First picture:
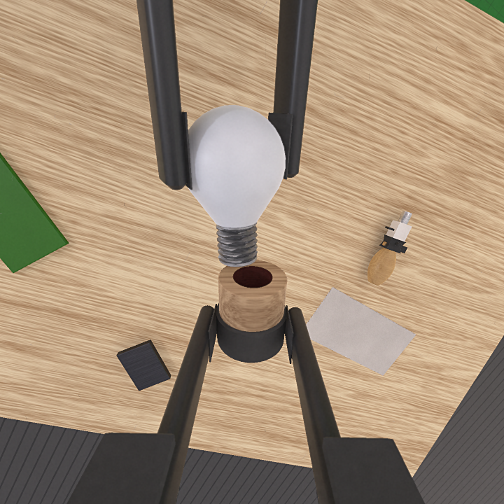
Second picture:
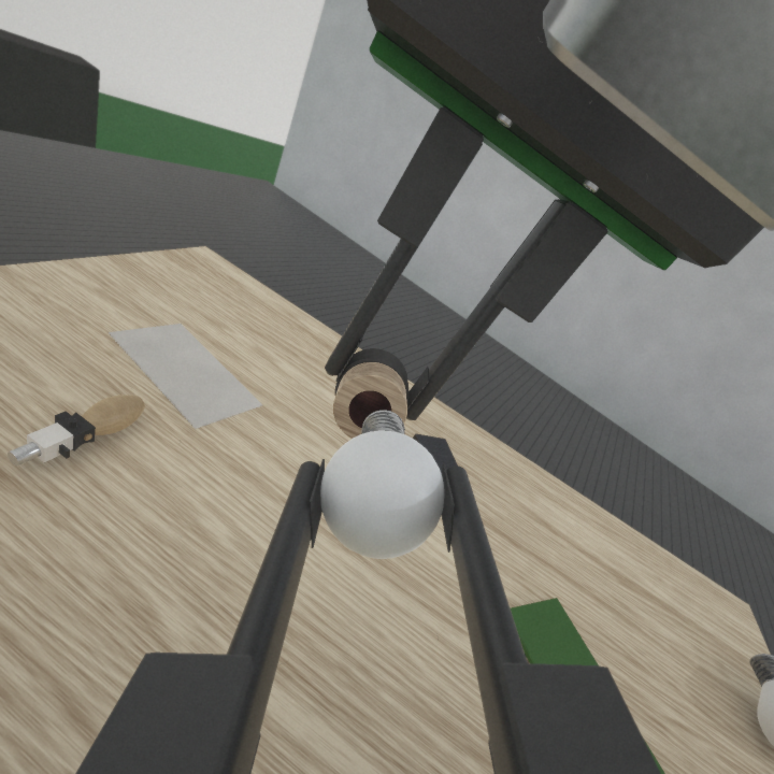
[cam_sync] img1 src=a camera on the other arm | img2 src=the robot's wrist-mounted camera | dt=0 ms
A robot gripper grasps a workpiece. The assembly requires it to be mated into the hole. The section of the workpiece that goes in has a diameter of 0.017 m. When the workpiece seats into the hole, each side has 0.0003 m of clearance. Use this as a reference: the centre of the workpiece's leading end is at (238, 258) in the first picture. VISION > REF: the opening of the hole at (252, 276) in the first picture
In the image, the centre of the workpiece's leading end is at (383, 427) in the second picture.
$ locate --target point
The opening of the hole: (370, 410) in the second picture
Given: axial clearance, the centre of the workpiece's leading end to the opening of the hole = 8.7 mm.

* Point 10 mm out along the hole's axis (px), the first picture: (253, 256)
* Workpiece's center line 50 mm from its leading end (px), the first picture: (232, 131)
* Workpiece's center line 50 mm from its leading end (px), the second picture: (382, 517)
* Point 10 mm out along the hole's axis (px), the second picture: (368, 421)
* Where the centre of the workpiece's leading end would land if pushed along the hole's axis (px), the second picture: (383, 418)
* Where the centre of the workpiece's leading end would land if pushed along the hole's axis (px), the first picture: (238, 275)

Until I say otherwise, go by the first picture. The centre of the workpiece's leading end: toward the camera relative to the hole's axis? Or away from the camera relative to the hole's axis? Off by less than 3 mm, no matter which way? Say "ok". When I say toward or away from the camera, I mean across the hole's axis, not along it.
ok

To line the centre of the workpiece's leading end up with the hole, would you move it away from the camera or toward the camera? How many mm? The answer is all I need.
Toward, 0.2 mm

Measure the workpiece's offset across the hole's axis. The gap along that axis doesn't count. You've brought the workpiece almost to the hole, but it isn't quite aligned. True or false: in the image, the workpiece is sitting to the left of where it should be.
True

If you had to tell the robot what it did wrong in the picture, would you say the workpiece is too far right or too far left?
I'd say it's too far left.

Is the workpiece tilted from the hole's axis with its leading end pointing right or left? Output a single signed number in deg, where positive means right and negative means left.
+2.9

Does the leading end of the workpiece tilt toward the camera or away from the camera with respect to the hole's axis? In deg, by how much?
Toward, 3.8°
